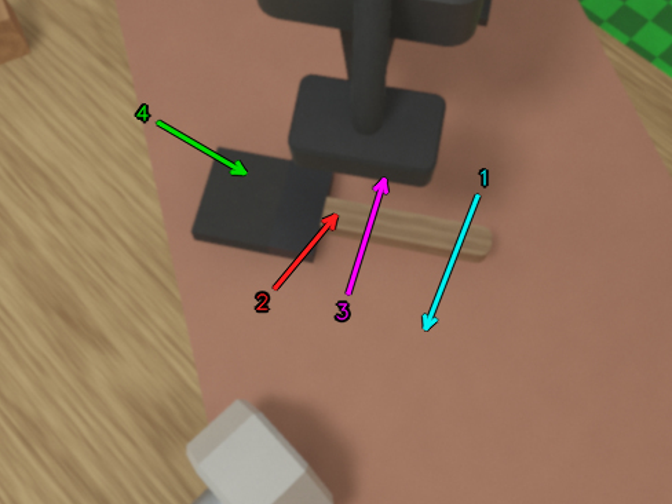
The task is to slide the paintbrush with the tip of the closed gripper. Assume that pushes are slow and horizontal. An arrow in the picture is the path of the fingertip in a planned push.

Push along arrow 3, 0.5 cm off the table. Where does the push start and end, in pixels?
From [348, 293] to [384, 180]

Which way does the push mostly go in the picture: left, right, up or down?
up

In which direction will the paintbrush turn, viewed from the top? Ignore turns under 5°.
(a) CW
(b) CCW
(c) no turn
b
